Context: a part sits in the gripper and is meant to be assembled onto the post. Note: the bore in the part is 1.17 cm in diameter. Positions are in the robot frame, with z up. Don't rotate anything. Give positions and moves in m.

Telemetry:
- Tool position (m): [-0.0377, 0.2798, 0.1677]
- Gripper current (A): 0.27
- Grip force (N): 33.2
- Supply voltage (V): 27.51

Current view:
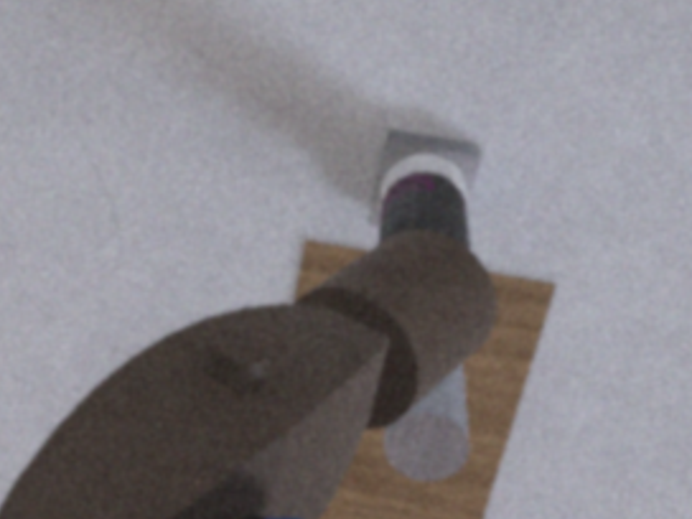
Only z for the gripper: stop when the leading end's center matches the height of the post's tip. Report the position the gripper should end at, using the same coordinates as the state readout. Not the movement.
[-0.0377, 0.2798, 0.1634]
